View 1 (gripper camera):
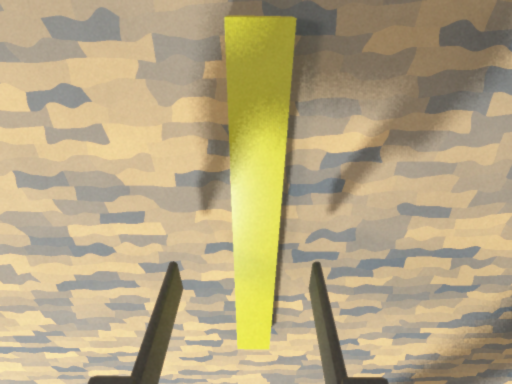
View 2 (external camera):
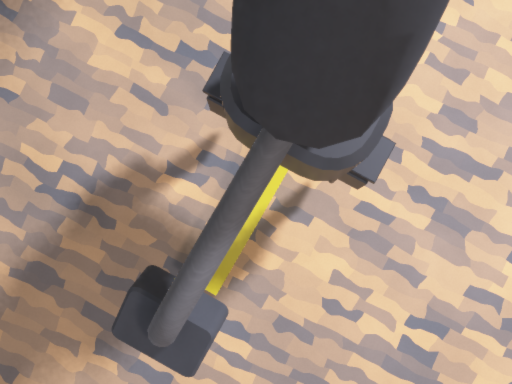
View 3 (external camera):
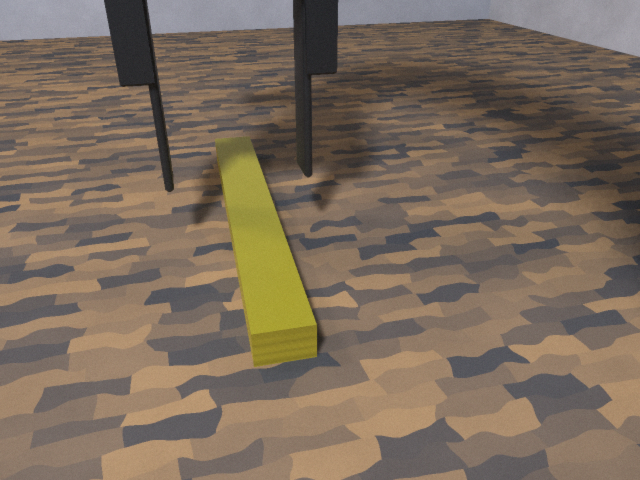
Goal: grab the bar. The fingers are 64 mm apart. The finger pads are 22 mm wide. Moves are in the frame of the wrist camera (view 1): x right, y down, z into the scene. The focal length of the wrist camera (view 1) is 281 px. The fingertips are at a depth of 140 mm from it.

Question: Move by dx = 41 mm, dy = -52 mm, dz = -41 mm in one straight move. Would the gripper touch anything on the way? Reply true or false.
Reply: false

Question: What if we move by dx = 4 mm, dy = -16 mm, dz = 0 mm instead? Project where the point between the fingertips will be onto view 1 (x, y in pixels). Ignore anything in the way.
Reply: (253, 243)

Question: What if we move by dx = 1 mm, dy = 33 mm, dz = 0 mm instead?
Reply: (246, 342)

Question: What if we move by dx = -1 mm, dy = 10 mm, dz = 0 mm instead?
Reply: (244, 294)
